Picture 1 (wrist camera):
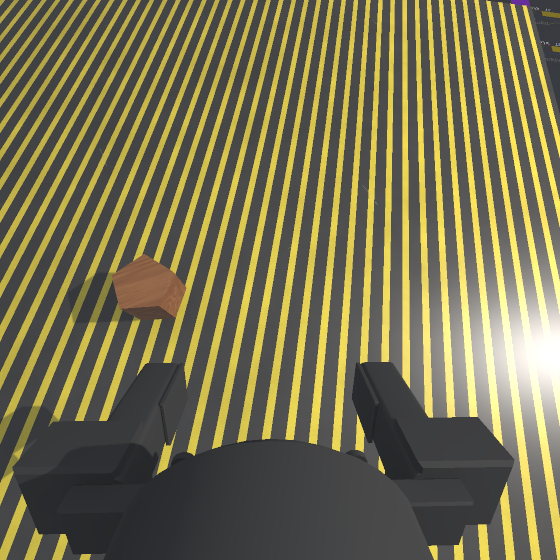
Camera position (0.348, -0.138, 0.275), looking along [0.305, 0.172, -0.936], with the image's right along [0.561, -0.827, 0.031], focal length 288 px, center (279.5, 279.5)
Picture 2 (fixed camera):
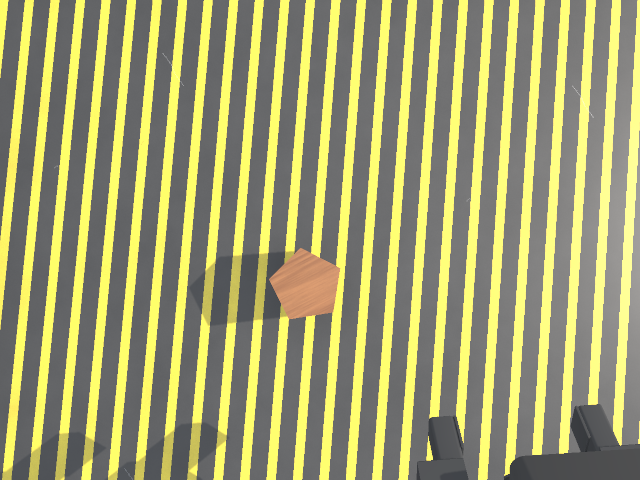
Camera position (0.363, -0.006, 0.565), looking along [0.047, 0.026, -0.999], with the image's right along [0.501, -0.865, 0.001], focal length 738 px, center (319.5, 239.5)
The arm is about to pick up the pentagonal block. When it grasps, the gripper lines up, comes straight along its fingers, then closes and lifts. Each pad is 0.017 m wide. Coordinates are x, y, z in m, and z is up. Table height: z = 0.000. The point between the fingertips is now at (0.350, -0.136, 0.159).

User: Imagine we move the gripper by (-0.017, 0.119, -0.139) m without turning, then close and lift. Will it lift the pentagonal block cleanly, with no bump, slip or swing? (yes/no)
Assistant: no
